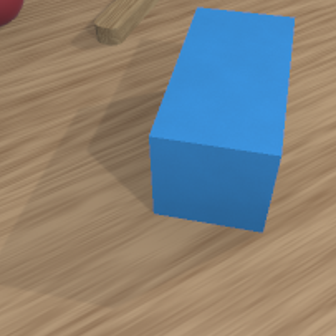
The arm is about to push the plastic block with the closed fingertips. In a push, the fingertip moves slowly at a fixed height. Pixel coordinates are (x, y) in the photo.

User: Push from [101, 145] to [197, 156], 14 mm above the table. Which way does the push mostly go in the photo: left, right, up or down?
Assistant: right

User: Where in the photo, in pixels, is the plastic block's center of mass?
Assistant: [227, 111]

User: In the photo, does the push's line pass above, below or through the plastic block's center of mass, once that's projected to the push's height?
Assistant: Below it

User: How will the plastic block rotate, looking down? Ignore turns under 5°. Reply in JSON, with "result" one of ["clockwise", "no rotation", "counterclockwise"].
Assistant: {"result": "counterclockwise"}
